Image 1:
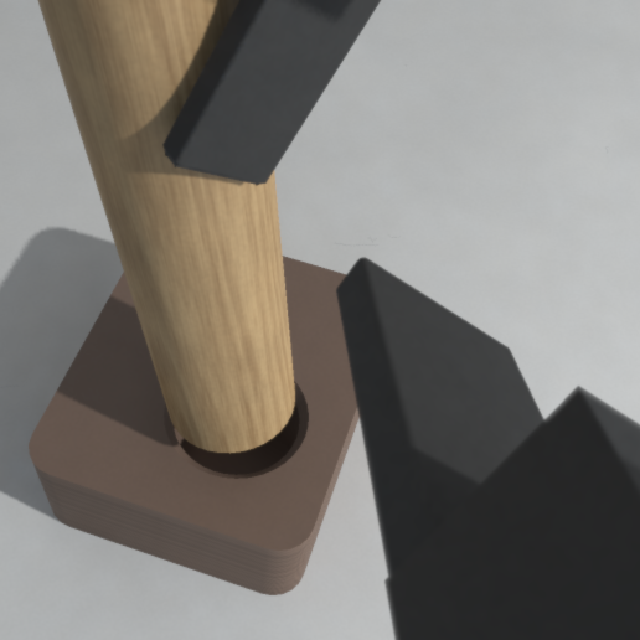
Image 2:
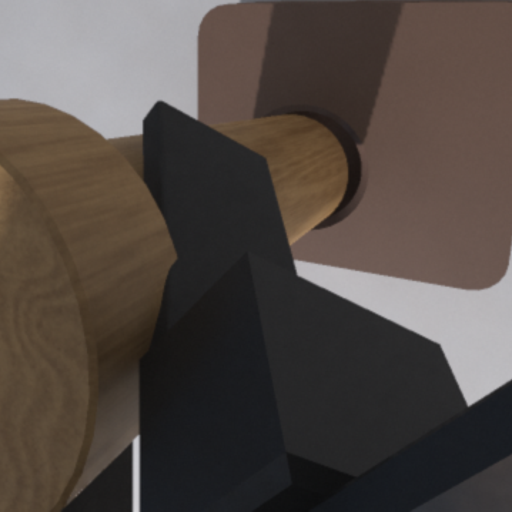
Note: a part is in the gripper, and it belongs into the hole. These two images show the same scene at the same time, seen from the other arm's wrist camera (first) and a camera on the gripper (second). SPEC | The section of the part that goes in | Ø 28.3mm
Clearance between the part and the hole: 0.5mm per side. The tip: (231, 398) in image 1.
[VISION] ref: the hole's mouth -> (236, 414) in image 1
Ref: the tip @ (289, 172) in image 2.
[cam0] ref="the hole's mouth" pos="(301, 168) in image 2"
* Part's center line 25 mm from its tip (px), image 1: (216, 324)
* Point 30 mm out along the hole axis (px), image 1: (238, 334)
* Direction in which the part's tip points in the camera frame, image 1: [0.08, 0.51, 0.86]
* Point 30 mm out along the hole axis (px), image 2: (263, 202)
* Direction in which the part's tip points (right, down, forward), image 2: [0.46, -0.13, 0.88]
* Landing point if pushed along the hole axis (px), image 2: (297, 164)
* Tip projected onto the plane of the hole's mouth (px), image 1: (231, 416)
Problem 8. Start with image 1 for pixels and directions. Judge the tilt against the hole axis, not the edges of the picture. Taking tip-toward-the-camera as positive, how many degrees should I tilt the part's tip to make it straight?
-3 degrees
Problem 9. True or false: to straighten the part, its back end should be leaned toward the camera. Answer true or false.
true
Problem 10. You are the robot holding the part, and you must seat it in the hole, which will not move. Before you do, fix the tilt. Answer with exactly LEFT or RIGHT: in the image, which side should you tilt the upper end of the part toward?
RIGHT
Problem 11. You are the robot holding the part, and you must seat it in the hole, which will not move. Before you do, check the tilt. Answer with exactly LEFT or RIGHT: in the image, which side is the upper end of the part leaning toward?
LEFT
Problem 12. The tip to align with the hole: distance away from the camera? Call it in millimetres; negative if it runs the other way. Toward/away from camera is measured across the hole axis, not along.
0.6
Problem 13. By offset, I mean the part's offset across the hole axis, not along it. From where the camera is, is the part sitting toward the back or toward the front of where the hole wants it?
front
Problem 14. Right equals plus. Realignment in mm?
1.2 mm
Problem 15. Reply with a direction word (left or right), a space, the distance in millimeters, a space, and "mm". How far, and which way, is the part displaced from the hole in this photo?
left 1.2 mm
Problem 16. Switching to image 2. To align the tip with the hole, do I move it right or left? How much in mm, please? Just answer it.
1.0 mm right
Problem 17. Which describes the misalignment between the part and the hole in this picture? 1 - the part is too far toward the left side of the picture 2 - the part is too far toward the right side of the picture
1
